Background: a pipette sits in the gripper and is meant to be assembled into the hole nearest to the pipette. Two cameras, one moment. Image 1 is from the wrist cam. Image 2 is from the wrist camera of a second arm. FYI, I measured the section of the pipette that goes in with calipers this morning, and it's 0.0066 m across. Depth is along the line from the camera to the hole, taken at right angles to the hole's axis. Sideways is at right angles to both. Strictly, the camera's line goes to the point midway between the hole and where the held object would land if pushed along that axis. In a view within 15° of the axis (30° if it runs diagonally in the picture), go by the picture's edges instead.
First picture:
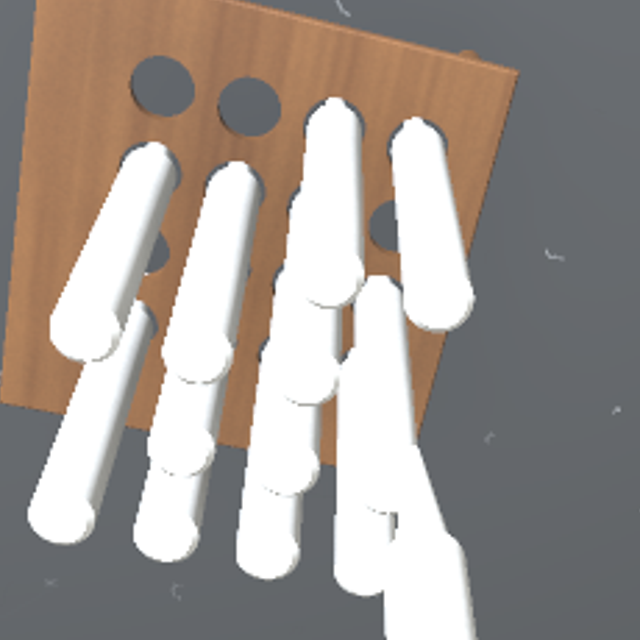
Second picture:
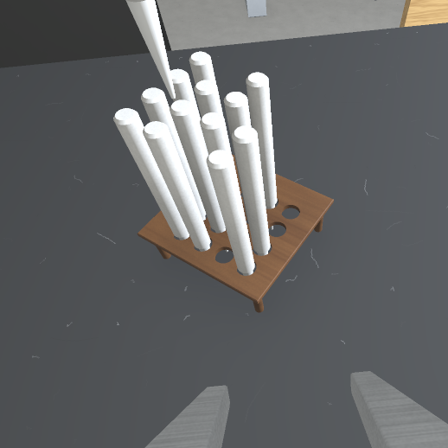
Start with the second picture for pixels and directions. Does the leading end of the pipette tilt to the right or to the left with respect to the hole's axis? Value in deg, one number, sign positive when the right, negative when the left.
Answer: 0
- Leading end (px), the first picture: (414, 451)
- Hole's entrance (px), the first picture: (398, 228)
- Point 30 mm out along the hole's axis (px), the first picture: (404, 297)
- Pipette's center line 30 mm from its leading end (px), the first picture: (427, 596)
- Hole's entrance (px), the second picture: (224, 255)
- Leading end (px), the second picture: (173, 97)
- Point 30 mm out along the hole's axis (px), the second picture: (210, 214)
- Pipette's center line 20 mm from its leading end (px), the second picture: (144, 11)
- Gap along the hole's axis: 78.8 mm
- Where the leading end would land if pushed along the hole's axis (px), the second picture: (225, 254)
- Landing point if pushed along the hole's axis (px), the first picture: (395, 224)
